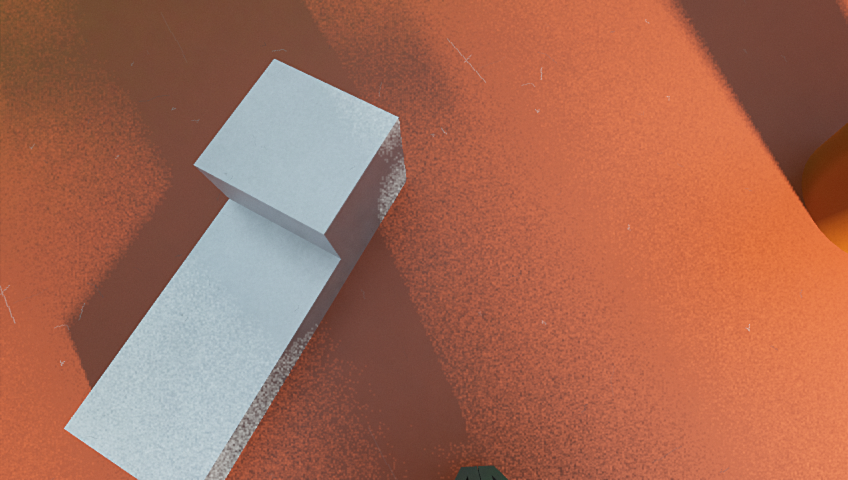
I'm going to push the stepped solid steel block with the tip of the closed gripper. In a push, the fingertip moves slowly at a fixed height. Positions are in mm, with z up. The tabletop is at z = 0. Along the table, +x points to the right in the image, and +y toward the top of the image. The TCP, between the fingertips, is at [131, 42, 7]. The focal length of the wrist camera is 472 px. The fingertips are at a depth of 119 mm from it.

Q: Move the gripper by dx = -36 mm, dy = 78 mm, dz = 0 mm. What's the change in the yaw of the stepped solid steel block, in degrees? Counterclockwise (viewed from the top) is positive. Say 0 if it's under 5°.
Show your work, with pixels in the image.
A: The push goes from [477, 475] to [350, 192].
In the image, it goes mostly up.
The center of mass is at [273, 250]. Projected to the push's height, it's at [280, 256].
The push's line passes right of the center of mass.
Pushing up, right of the center of mass, turns it counterclockwise.
Answer: 22
